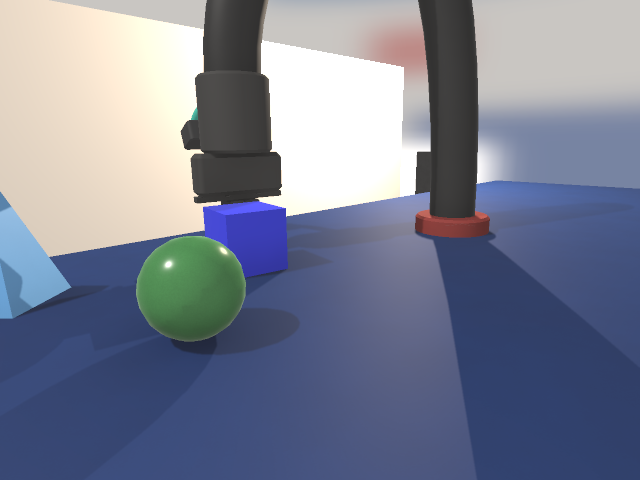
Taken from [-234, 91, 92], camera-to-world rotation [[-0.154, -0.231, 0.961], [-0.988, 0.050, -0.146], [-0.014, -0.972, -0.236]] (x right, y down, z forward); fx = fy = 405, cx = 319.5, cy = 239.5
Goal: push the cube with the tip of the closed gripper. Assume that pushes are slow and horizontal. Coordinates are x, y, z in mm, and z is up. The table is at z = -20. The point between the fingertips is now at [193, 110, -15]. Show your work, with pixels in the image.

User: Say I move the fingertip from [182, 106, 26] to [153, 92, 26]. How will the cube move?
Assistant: Center of mass: [245, 237]
Path: [244, 208] to [257, 212]
Looking along the push, its line passes 20 mm left of the center of mass.
Pushing on the left turns it clockwise.
Answer: It slides, and turns clockwise by about 25° (seen from above).
